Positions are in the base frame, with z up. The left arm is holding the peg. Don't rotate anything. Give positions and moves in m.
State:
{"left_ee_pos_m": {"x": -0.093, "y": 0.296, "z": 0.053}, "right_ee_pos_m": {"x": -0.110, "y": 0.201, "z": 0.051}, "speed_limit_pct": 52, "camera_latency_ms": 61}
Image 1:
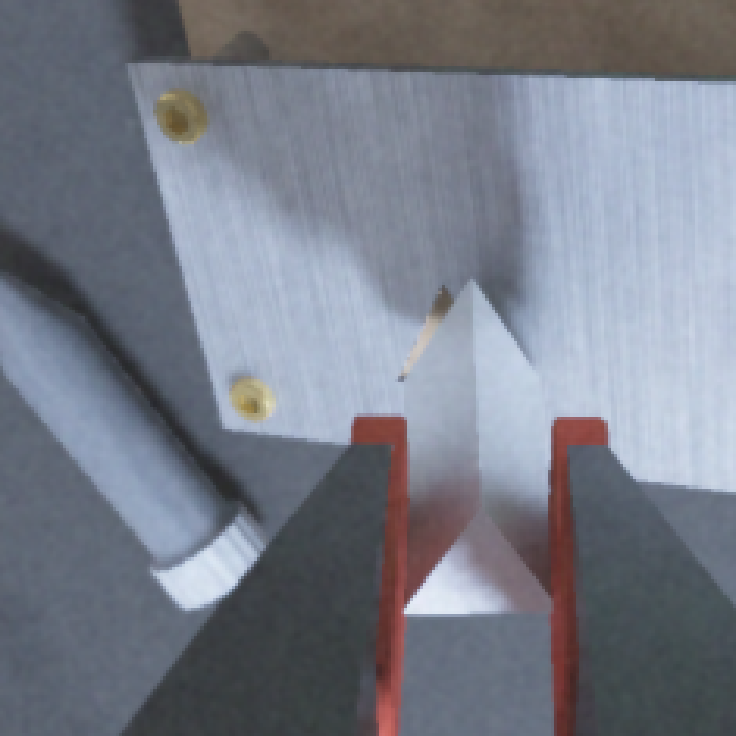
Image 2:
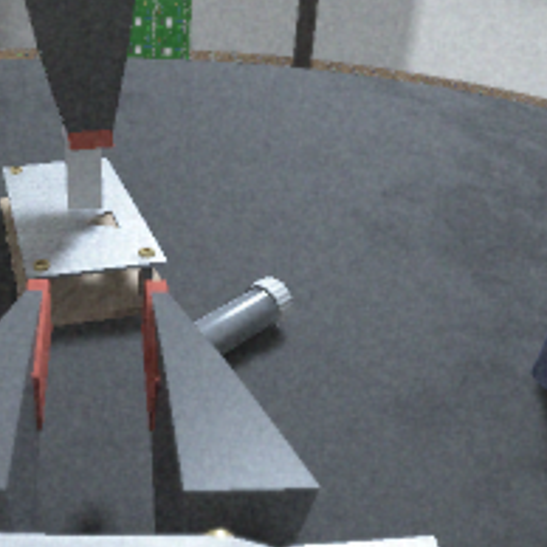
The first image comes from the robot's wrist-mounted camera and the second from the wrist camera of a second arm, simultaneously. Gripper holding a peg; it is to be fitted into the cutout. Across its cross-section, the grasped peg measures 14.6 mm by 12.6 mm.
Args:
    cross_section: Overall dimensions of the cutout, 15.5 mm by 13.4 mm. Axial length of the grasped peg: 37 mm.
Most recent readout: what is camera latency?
61 ms
